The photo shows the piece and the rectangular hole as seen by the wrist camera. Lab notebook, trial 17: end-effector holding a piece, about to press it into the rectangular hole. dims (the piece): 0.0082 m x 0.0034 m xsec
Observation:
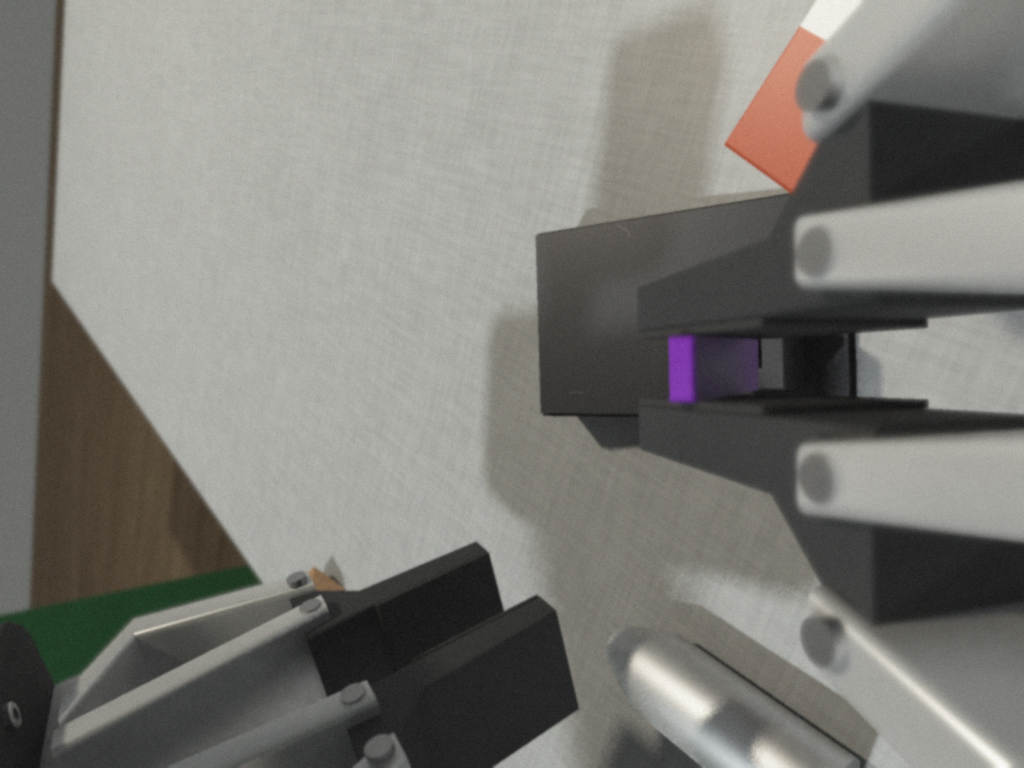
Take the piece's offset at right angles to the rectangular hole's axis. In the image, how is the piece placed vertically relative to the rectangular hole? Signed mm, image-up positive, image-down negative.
-3.3 mm
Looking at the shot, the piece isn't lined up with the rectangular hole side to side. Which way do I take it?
Left
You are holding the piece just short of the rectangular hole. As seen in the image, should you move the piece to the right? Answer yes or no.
No
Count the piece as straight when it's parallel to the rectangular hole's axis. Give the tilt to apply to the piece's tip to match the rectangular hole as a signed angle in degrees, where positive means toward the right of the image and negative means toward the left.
+3°
